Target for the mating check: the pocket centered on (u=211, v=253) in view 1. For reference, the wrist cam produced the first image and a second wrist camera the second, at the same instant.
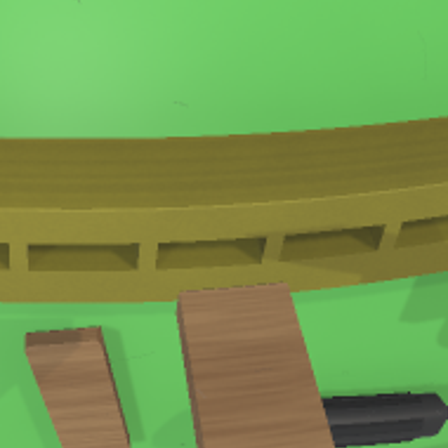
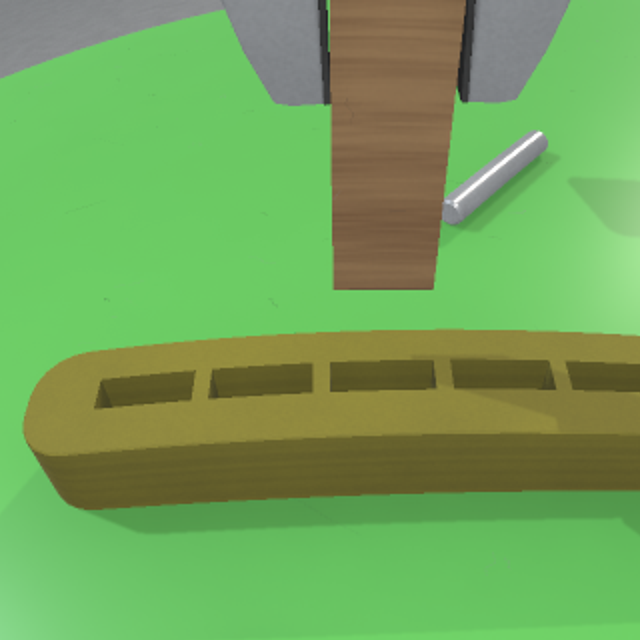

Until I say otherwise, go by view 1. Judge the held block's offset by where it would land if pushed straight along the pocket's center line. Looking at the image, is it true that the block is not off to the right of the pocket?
No
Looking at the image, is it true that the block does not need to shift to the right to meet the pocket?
Yes
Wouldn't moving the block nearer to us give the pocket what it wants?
No
